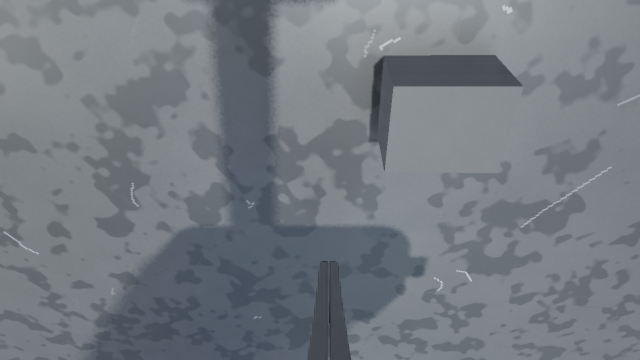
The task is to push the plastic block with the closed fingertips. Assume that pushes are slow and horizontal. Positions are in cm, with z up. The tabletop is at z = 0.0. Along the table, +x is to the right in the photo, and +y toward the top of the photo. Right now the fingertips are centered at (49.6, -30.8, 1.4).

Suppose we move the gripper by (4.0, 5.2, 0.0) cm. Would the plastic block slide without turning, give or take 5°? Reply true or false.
false

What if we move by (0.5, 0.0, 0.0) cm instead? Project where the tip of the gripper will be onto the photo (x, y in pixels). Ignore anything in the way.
(343, 267)

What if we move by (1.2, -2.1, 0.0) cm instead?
(364, 309)
